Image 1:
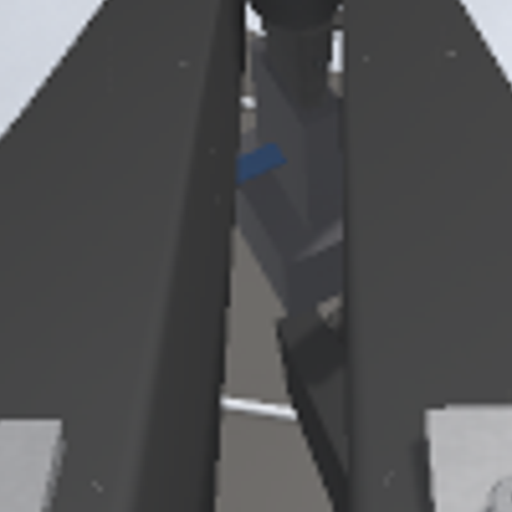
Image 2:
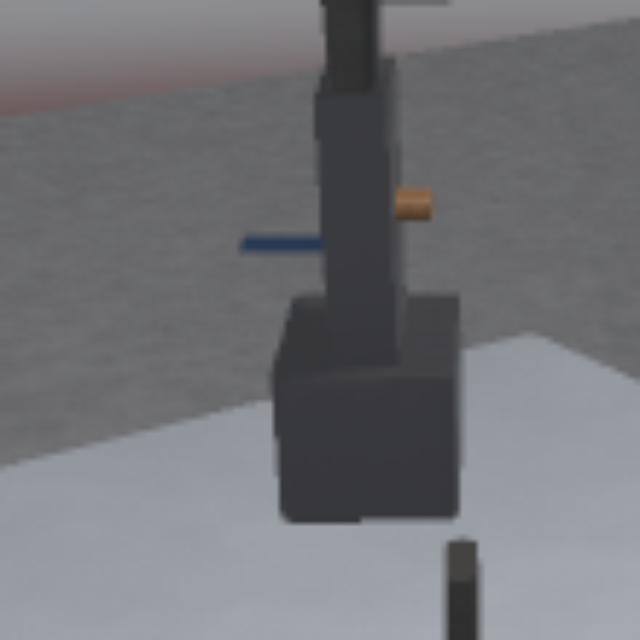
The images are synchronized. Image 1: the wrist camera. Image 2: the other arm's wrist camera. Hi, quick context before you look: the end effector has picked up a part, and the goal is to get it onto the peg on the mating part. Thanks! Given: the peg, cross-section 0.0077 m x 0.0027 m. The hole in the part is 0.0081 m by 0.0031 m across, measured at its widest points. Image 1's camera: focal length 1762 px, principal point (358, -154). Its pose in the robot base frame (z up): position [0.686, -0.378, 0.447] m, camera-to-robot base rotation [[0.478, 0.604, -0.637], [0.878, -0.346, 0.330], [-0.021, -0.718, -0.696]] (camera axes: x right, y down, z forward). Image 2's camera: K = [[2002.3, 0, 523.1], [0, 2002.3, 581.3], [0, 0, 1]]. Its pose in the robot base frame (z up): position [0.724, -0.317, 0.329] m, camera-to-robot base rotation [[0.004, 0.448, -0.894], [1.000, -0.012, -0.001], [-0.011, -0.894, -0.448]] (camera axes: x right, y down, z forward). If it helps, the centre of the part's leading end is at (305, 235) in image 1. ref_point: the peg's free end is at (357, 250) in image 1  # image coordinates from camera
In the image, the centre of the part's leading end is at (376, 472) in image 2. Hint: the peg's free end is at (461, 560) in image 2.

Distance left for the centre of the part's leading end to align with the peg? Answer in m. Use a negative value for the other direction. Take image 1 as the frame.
-0.006

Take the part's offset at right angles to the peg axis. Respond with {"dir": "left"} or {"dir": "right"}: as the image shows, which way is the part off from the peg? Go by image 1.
{"dir": "left"}

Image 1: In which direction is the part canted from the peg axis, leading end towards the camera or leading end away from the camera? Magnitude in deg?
0 degrees

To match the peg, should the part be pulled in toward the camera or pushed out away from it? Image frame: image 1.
Pushed out

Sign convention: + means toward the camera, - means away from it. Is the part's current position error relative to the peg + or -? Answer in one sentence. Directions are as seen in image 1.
The error is +.
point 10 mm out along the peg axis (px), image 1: (356, 206)
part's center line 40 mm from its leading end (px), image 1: (293, 28)
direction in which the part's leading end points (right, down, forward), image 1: [0.01, 0.70, 0.71]
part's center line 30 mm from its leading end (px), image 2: (357, 103)
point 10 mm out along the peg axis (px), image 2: (457, 449)
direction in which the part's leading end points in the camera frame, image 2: [0.01, 0.88, 0.47]
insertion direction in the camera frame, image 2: [0.01, 0.88, 0.47]
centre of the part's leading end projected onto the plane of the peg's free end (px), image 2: (380, 557)
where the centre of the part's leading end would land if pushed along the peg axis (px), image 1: (307, 269)
